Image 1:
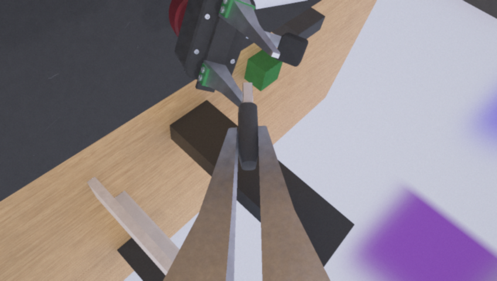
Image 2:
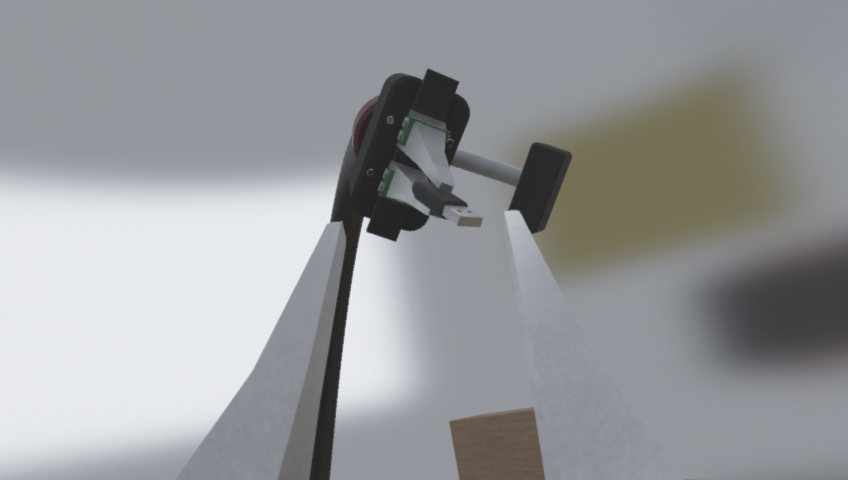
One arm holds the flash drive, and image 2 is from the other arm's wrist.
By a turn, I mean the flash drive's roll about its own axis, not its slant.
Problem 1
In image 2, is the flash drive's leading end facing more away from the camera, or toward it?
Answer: Toward

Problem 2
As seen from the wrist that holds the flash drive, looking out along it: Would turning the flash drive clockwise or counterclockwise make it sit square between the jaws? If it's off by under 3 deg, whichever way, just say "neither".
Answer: Counterclockwise
